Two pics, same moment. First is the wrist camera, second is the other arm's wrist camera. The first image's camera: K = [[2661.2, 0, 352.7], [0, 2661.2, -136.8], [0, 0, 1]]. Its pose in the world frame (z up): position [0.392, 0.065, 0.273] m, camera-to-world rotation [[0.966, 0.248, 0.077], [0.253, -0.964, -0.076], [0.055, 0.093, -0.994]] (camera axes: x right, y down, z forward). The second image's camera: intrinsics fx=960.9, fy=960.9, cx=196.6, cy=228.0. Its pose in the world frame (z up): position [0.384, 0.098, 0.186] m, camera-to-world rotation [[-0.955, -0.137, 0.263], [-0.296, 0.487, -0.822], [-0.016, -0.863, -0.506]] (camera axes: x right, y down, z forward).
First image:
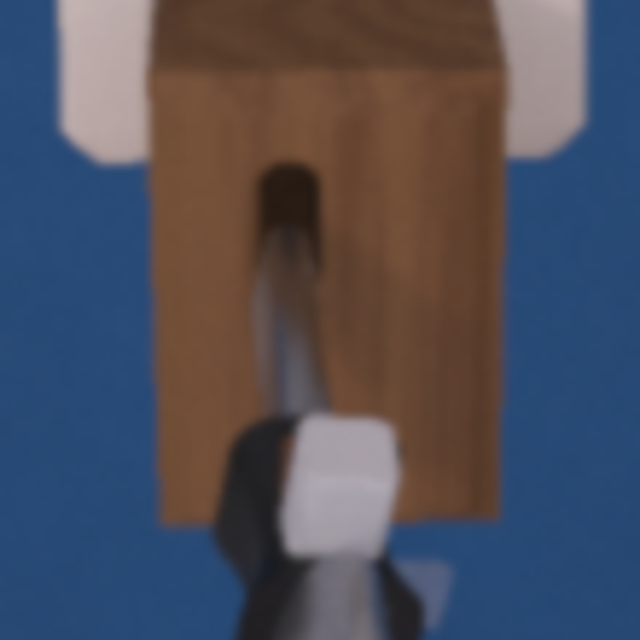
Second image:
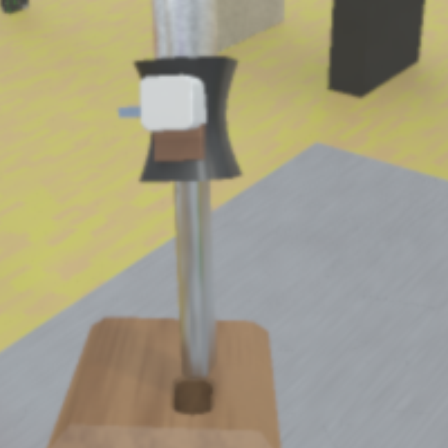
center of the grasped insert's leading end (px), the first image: (280, 271)
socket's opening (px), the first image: (289, 227)
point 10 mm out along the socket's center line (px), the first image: (290, 316)
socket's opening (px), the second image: (193, 393)
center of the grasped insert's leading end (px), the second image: (200, 369)
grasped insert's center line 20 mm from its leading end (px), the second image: (190, 153)
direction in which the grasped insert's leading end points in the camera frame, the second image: [0.04, 0.99, 0.10]
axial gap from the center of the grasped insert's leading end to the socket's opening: 1.6 mm
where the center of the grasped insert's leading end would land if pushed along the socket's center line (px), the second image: (199, 385)
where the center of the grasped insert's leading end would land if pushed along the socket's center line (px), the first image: (280, 257)

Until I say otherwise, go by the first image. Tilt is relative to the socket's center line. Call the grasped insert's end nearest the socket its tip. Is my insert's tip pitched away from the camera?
No.

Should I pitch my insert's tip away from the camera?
Yes.

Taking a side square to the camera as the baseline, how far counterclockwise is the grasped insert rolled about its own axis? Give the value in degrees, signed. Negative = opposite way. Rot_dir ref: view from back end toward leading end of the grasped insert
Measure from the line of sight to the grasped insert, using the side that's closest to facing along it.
-14

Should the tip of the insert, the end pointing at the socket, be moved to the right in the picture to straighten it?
Yes

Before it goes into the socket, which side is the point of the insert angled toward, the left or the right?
It's angled toward the left.

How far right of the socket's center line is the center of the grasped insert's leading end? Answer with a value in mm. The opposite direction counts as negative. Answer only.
-0.5

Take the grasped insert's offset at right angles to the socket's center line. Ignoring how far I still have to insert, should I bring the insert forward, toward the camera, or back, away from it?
I should bring it forward.

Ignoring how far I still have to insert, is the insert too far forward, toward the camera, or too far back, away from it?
It's too far back.

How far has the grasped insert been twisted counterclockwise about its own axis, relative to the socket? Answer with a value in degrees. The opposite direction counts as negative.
-9

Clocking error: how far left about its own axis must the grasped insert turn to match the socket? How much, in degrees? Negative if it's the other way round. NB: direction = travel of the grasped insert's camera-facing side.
9

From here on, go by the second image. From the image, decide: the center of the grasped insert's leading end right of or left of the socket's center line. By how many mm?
0.6 mm right
